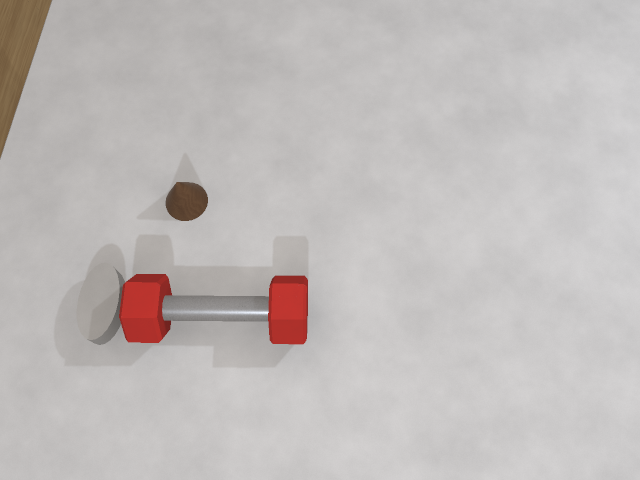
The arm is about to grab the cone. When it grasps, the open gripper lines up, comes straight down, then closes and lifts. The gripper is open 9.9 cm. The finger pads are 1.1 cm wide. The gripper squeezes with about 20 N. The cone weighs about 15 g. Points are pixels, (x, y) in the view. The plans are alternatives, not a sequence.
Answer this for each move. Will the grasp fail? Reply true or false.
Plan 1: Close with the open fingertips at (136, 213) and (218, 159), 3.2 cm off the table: false
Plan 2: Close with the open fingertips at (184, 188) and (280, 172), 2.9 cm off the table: true
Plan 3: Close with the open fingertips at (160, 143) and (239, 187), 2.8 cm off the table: true
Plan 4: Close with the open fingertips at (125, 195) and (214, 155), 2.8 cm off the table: true
